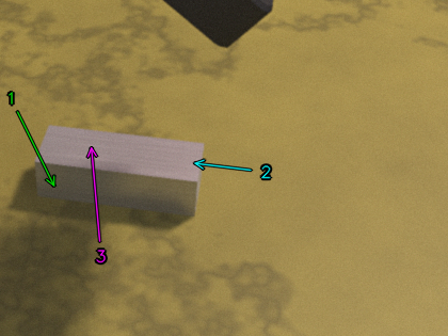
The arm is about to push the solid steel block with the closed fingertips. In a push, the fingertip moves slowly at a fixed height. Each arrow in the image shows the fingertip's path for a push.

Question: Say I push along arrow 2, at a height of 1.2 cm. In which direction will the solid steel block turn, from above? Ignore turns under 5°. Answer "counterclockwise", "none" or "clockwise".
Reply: none
